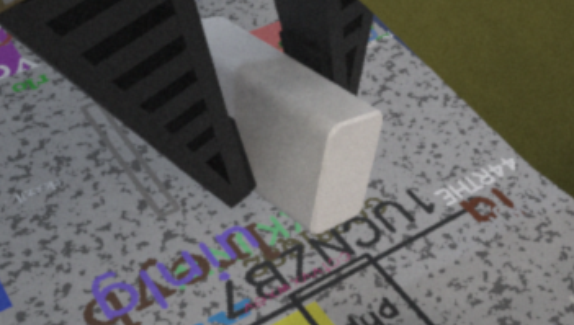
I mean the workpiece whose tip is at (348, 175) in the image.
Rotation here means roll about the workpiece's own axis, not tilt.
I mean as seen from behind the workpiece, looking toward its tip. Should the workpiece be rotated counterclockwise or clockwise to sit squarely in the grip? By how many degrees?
clockwise, 24 degrees
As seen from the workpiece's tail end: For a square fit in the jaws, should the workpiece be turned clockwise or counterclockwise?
clockwise
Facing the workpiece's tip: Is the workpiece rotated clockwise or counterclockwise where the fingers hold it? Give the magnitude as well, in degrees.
clockwise, 24 degrees
